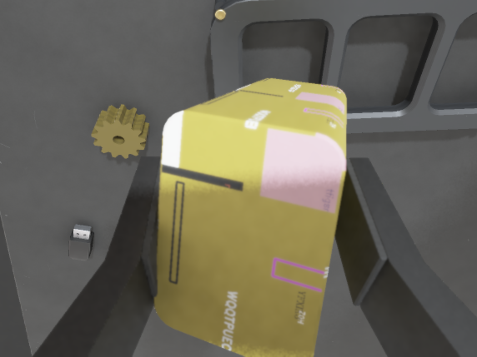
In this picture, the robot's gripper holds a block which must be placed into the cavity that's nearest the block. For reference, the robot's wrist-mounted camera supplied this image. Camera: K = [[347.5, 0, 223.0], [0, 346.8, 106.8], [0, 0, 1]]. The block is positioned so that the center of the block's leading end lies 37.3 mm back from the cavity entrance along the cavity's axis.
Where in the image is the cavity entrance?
(283, 76)

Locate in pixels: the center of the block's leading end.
(292, 143)

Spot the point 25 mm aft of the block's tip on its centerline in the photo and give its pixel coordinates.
(282, 162)

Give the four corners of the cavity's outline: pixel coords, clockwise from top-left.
(241, 26), (331, 22), (317, 117), (243, 120)

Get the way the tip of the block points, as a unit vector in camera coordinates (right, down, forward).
[0.33, -0.16, 0.93]

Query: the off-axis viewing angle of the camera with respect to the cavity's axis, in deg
34.7 degrees

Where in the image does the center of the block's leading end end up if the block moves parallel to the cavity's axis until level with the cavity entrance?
(281, 90)

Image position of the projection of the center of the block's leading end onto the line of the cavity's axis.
(295, 128)

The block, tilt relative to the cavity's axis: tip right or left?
Right

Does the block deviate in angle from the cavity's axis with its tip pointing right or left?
Right

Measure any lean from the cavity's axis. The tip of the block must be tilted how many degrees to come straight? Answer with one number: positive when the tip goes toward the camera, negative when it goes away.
+32.5°

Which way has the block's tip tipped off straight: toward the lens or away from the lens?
Away from the lens, by 32.5°.

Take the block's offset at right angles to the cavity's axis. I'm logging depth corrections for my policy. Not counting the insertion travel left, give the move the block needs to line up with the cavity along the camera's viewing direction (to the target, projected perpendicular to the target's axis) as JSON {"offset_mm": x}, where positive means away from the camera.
{"offset_mm": -7.9}

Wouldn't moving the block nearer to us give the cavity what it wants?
Yes

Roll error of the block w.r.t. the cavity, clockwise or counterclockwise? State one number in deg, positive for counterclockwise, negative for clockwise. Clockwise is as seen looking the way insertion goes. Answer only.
-3.6

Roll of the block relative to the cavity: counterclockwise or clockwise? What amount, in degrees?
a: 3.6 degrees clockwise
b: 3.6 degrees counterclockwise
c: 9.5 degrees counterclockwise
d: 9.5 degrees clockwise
a

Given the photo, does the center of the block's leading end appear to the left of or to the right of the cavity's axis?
Left

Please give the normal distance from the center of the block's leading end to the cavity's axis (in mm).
8.3 mm
